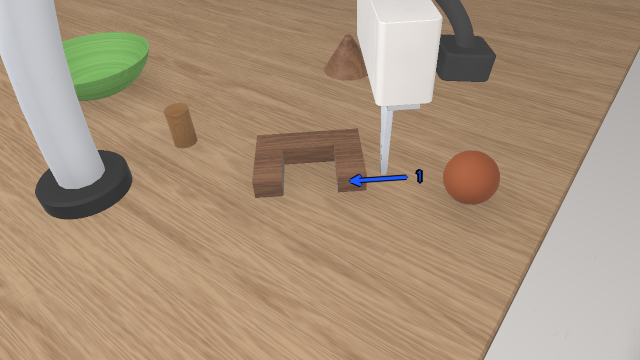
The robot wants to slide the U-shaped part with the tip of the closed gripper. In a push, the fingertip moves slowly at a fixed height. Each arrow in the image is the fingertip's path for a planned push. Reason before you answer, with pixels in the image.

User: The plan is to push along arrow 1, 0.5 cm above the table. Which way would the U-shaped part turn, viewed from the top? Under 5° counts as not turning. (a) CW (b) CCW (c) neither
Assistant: Center of mass: [308, 157]
Path: [405, 177] to [351, 180]
Looking along the push, its line passes 3.6 cm left of the center of mass.
Pushing on the left turns it clockwise.
Answer: a
